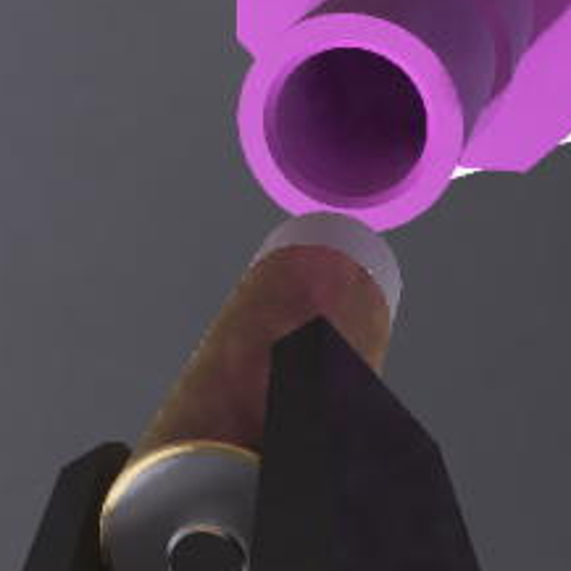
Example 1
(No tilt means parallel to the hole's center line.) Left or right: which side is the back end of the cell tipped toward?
Right

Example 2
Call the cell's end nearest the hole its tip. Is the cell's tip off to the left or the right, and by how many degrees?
The left, 5°

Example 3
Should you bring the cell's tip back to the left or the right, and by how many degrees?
The right, 5°

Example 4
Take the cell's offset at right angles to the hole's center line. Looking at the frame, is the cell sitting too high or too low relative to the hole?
Too low

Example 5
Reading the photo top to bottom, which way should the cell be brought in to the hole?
Toward the top

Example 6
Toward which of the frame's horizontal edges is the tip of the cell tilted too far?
Toward the bottom edge

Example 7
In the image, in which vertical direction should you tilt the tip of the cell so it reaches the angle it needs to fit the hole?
Up

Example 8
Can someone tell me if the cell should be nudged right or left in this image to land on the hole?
It should be nudged left.

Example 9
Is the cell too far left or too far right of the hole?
right
